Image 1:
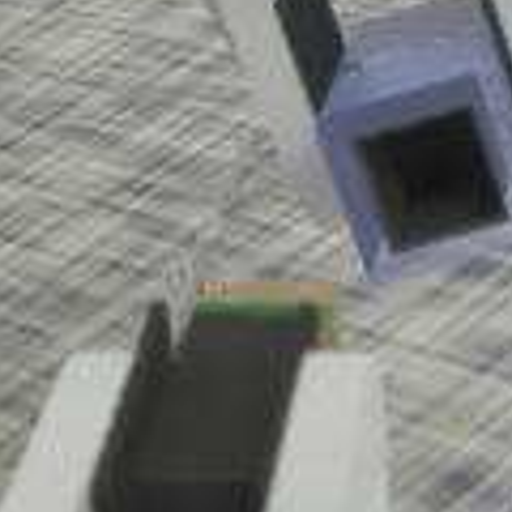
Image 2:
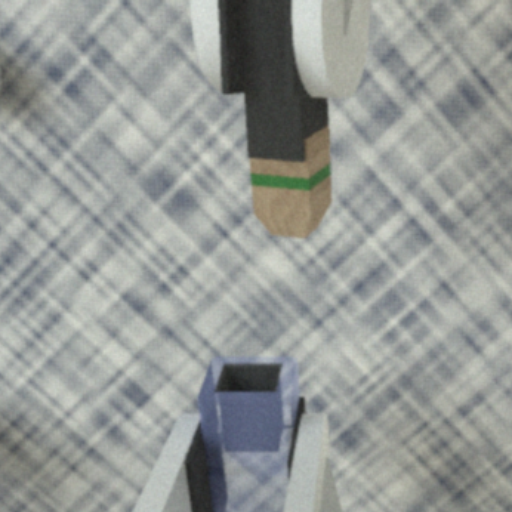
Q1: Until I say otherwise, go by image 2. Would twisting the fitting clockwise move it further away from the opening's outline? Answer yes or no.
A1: Yes

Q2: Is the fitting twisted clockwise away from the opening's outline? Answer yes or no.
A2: Yes

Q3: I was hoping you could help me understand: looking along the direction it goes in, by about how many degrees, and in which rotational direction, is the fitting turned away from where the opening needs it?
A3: 17° clockwise

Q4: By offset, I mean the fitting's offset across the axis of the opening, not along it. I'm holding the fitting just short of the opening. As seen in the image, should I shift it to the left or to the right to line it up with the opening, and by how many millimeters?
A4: To the left, 9.2 mm

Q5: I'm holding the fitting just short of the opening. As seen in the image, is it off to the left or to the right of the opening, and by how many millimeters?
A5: To the right, 9.2 mm

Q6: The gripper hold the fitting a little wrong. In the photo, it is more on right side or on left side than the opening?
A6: Right side

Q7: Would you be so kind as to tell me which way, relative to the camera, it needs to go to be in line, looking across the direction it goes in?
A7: Away from the camera

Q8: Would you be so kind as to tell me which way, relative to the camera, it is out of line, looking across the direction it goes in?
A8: Toward the camera

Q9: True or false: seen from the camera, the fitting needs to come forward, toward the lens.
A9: False
